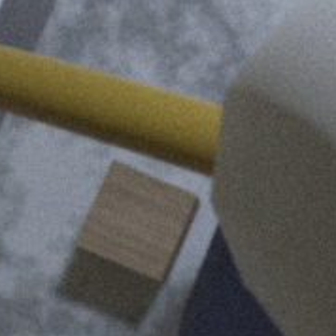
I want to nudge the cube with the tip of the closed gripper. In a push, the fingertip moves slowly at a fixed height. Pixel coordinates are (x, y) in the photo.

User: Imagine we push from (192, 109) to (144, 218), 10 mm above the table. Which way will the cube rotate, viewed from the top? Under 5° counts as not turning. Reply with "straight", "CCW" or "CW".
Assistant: straight

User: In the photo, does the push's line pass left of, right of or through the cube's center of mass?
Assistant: Through it

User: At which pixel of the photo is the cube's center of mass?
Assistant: (140, 223)

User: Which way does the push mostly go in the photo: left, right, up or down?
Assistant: down
